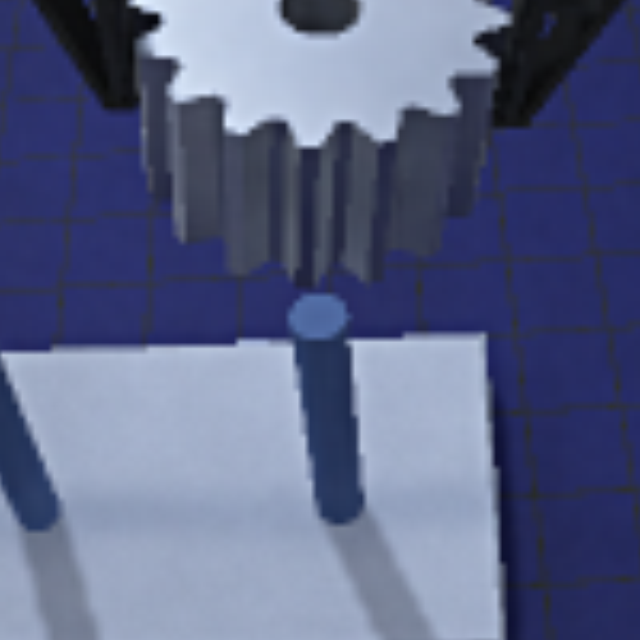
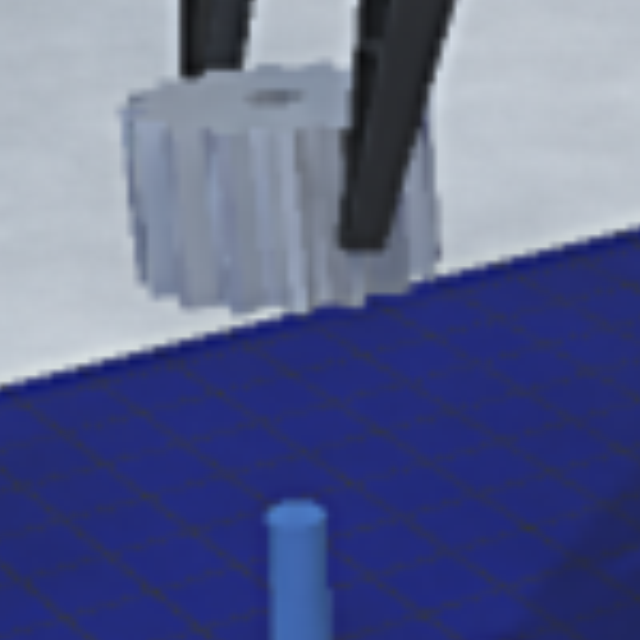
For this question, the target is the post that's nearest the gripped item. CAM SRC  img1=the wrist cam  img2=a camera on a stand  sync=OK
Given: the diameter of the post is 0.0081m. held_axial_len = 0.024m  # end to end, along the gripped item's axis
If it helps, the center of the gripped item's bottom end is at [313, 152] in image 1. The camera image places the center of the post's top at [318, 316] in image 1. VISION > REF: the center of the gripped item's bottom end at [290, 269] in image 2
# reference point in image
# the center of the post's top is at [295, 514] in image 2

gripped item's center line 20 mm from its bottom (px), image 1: [318, 31]
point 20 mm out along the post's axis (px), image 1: [307, 224]
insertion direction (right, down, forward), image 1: [0.07, 0.62, 0.78]
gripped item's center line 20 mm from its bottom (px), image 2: [277, 124]
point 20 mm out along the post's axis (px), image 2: [289, 384]
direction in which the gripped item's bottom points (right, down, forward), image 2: [0.03, 0.91, 0.41]
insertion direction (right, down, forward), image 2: [-0.02, 0.88, 0.48]
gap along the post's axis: 36 mm
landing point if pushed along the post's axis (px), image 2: [301, 506]
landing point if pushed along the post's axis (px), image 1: [332, 326]
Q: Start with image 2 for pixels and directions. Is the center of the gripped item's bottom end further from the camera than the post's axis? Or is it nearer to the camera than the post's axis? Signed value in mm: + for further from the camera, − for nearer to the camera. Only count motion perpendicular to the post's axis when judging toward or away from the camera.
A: 3
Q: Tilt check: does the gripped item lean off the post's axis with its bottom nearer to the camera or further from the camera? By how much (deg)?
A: nearer, 5 degrees
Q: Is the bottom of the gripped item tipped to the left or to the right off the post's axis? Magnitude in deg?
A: right, 2 degrees
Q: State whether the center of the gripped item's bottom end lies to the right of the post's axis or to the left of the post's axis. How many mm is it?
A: right, 1 mm
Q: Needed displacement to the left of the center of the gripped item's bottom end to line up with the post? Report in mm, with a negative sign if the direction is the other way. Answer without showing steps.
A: 1
